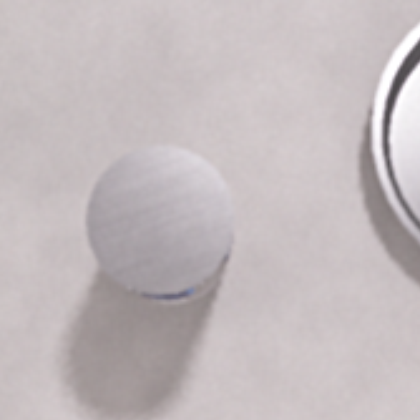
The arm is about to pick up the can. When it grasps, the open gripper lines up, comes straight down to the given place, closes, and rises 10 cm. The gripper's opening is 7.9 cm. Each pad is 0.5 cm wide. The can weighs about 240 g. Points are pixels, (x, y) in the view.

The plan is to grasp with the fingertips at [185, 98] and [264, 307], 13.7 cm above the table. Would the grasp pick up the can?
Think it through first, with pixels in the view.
Way in: clear.
Between the pads: nothing. They close 0.3 cm short of it.
Answer: No.
